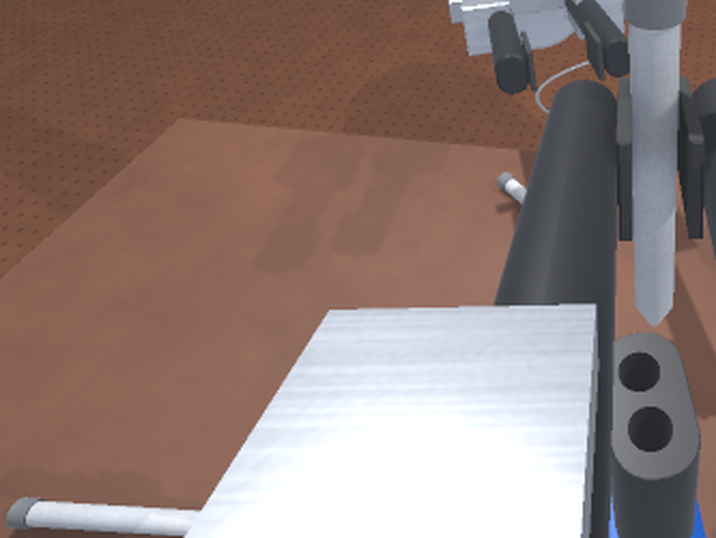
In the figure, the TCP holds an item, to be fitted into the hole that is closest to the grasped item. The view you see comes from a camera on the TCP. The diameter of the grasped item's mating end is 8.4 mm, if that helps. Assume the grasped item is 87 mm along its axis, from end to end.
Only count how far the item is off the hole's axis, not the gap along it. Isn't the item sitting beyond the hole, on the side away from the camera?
No
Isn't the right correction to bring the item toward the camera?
No
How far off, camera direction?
1.7 mm too close to the camera.
